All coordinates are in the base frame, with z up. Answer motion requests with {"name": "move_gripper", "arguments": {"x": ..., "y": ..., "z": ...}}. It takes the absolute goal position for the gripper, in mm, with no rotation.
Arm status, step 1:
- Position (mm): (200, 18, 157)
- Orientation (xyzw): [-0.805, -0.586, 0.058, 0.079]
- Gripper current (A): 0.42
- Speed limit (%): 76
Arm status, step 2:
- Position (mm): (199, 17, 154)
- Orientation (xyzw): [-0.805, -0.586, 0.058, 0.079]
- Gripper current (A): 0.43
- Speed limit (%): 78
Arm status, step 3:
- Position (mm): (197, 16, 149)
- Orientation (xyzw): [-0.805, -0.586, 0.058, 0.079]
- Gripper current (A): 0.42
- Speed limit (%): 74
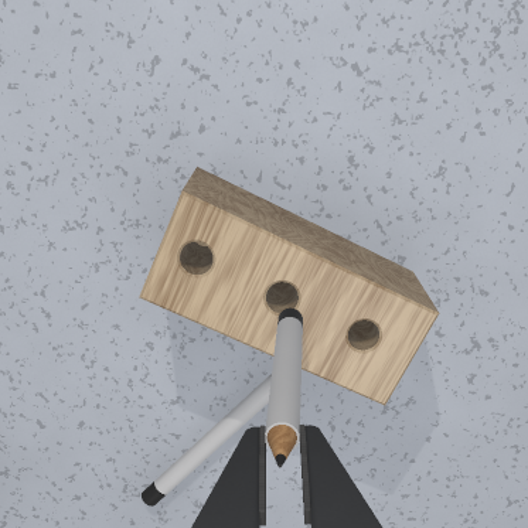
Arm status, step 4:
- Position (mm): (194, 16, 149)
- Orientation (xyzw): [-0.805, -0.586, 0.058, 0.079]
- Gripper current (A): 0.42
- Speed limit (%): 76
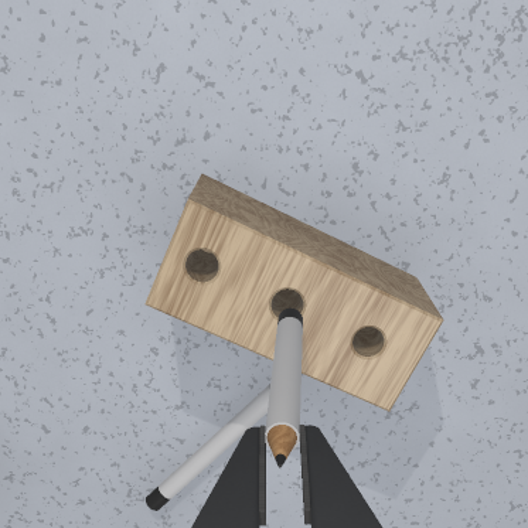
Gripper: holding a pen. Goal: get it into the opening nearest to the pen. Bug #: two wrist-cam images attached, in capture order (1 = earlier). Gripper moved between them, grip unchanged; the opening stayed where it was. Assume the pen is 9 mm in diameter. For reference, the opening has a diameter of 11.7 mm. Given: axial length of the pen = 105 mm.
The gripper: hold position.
{"name": "move_gripper", "arguments": {"x": 194, "y": 16, "z": 149}}
